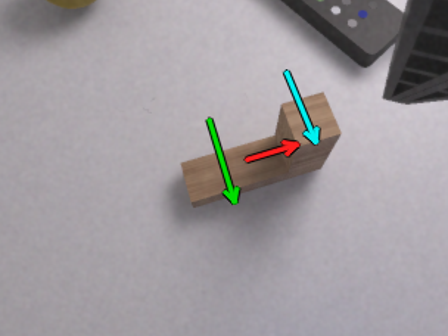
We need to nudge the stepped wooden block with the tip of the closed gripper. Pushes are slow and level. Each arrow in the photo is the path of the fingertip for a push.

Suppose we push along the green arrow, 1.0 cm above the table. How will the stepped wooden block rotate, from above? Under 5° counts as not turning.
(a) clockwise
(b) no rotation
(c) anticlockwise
c
